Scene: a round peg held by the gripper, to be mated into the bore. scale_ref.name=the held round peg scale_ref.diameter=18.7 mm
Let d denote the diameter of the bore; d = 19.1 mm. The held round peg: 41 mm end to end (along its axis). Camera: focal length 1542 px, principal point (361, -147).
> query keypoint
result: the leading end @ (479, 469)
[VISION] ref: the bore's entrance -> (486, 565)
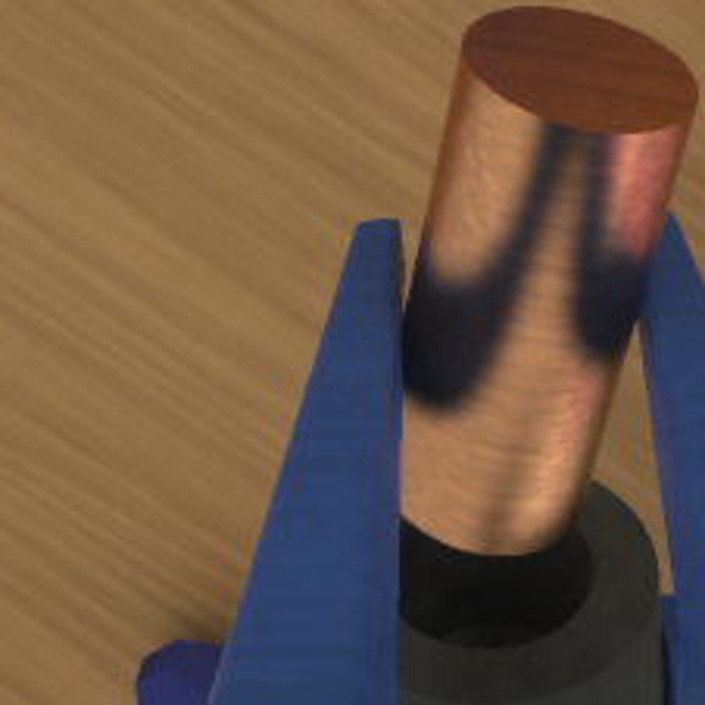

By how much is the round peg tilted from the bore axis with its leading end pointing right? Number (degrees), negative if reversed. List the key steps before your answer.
Leading end at (479, 469)
30 mm back along its center line: (550, 185)
If it were straight, that would be at (457, 161)
The difference has a component of 89.9 px right
At about 12.35 px/mm, that's 89.9 / 12.35 = 7.3 mm
Its back end leans asin(7.3 / 30) = 14° that way, so its leading end points left
Final answer: -14

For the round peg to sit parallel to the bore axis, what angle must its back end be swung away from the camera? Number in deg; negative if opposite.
6

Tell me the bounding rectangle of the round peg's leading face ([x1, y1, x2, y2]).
[375, 393, 584, 555]

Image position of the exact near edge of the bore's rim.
(492, 649)

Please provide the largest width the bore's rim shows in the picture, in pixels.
213

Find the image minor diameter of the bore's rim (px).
155

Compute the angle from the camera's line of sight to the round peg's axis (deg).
47

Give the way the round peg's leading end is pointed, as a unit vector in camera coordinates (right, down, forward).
[-0.16, 0.91, 0.38]

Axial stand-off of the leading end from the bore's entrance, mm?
10.2 mm

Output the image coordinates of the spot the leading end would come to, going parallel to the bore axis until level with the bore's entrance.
(486, 565)

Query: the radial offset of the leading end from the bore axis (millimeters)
0.0
